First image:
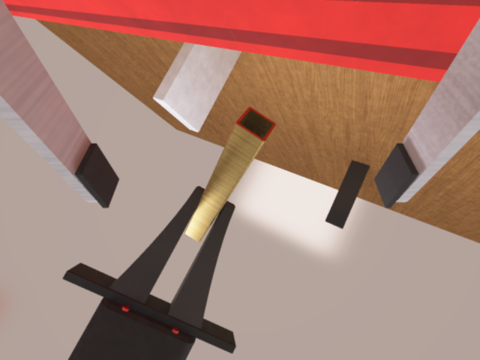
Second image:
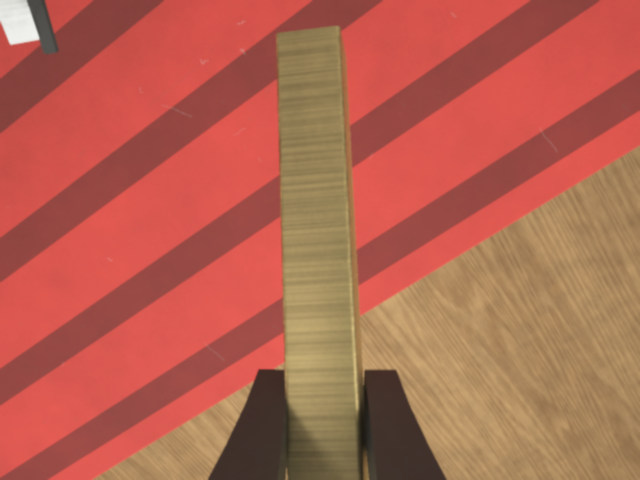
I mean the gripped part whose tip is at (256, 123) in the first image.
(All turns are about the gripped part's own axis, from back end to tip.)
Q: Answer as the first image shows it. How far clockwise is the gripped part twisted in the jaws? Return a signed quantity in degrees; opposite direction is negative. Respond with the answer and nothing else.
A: 8
